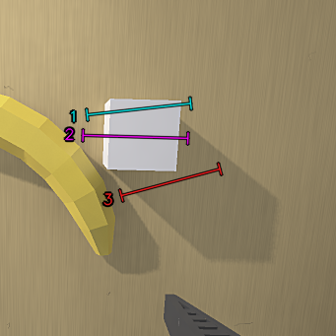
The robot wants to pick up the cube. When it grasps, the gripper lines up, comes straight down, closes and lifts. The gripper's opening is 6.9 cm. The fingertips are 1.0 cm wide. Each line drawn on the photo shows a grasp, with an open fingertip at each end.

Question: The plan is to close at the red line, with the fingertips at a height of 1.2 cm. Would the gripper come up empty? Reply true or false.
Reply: true
